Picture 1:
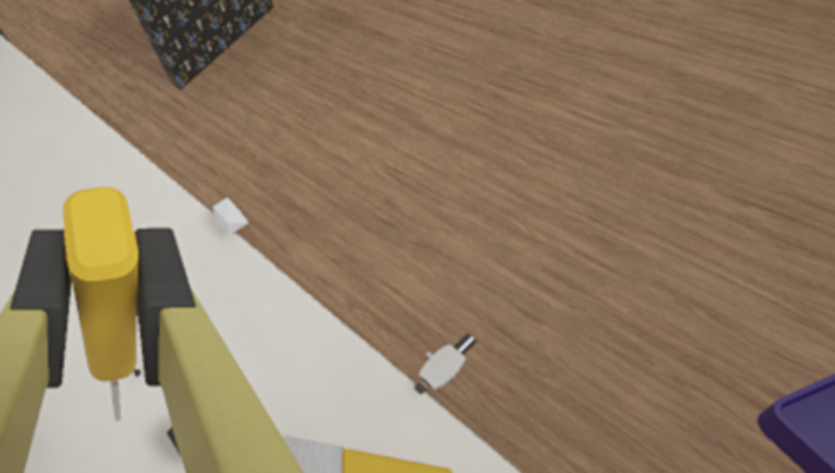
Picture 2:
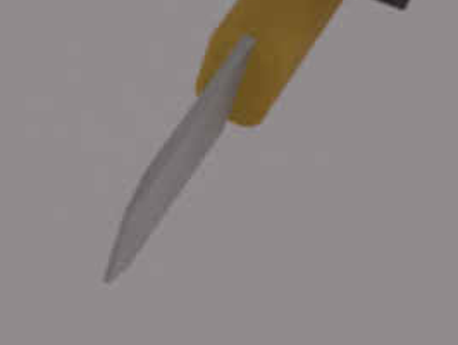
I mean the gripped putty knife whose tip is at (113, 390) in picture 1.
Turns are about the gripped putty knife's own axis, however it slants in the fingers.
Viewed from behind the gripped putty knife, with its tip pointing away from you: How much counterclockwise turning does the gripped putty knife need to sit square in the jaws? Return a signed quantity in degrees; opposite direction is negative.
-8
